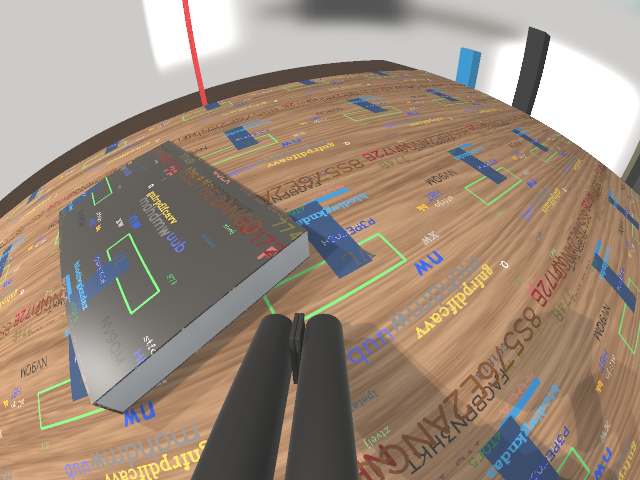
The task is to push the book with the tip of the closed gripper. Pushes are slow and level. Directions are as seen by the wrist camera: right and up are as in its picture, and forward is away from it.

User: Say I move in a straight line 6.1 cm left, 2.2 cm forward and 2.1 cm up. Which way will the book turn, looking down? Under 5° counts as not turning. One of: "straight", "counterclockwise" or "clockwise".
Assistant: straight

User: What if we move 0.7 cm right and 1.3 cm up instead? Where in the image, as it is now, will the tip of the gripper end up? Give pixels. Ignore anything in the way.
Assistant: (320, 301)

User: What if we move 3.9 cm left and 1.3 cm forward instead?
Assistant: (217, 320)

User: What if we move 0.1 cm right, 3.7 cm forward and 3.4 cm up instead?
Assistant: (307, 243)

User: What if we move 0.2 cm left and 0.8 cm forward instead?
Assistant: (298, 328)

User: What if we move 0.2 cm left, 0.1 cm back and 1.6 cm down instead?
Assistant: (295, 373)

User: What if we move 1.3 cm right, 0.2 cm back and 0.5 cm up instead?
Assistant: (335, 323)

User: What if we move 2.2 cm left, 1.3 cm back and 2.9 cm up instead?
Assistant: (228, 259)
